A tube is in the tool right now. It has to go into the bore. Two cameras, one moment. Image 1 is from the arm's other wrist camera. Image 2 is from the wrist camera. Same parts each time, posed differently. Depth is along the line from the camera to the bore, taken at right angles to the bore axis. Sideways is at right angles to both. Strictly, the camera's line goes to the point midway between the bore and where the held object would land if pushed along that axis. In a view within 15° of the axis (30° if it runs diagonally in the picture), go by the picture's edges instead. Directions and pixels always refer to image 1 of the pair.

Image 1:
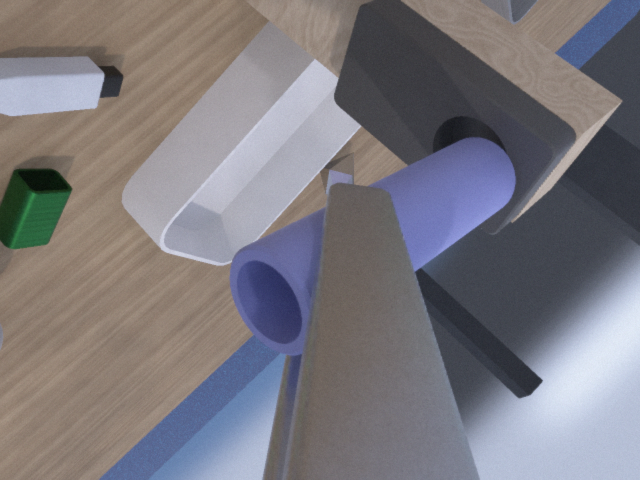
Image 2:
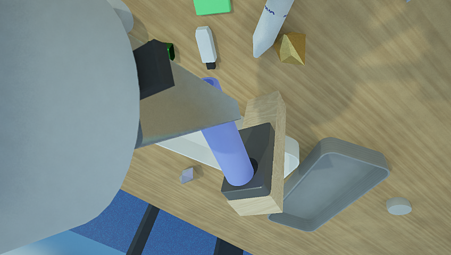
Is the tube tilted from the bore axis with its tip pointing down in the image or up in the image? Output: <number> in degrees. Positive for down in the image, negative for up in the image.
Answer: 3.4
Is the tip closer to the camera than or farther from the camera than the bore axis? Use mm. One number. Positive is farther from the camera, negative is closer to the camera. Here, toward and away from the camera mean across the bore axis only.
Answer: -0.3
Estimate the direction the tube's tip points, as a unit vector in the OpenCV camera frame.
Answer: [0.65, -0.36, 0.67]

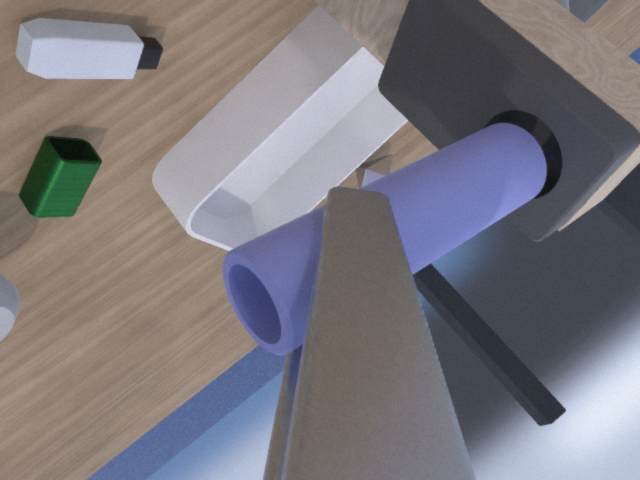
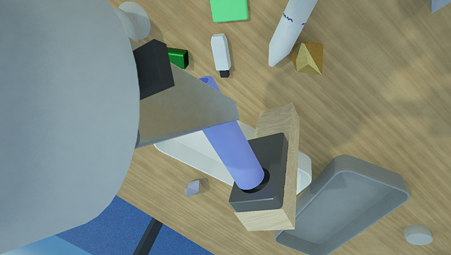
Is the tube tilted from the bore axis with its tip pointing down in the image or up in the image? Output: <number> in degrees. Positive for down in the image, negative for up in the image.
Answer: 0.5
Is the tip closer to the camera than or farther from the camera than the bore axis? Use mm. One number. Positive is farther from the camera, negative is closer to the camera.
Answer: 2.8
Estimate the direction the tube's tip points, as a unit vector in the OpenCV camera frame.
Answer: [0.76, -0.39, 0.53]

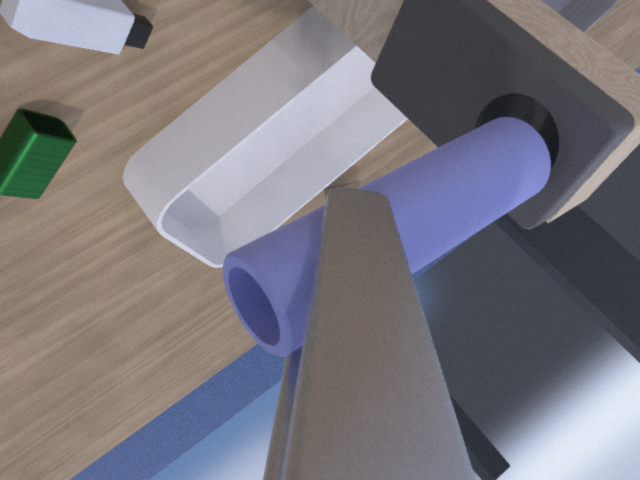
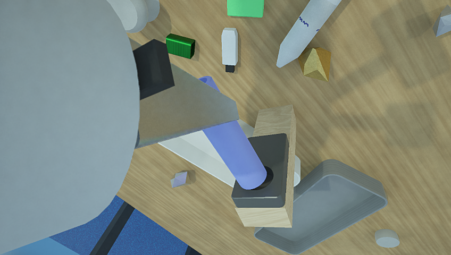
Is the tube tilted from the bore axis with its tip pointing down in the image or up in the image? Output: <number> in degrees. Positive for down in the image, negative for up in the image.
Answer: -4.0
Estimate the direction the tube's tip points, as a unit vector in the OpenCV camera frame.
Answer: [0.76, -0.41, 0.50]

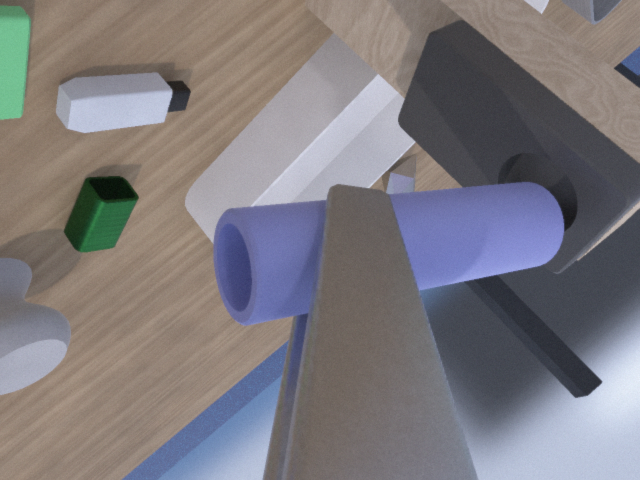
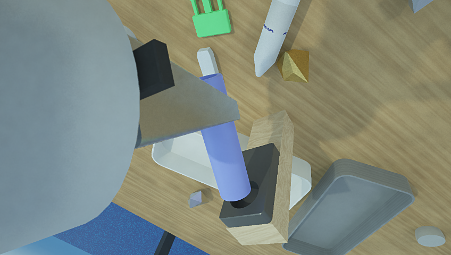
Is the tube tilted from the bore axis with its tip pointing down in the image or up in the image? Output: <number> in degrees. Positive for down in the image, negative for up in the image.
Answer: 18.3
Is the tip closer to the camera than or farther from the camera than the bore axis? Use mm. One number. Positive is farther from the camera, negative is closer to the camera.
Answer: -1.2
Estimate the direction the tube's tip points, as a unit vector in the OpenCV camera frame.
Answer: [0.86, -0.11, 0.50]
